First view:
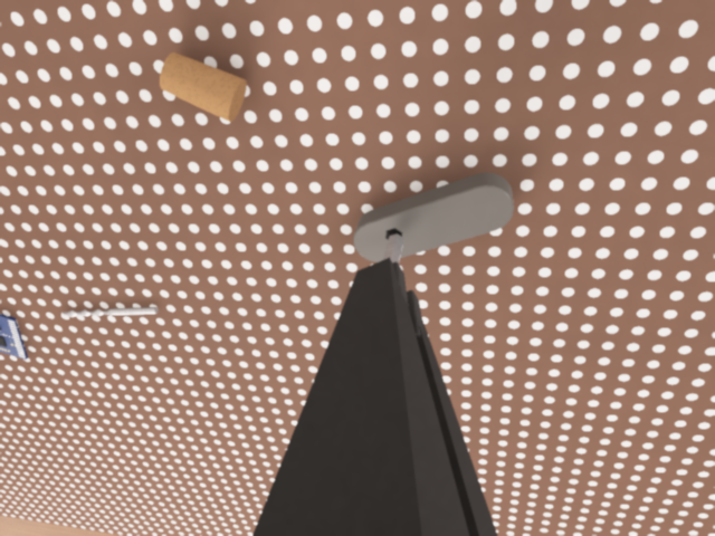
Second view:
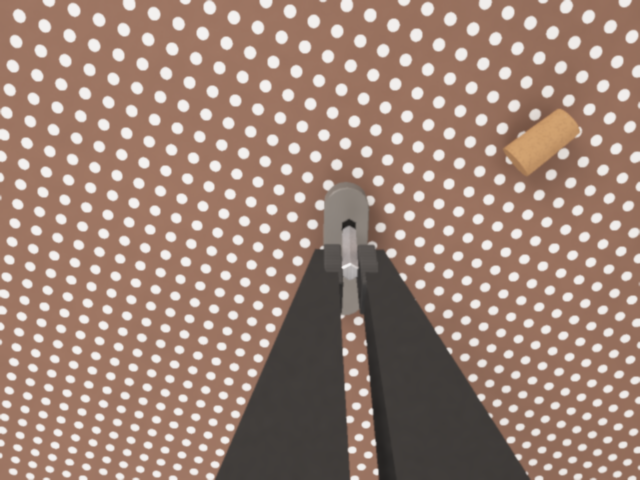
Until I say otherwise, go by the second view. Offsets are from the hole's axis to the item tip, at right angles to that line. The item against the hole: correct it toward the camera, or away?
toward the camera
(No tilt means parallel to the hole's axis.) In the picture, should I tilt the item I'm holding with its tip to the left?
Yes
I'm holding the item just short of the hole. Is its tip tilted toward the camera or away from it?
Away from the camera.
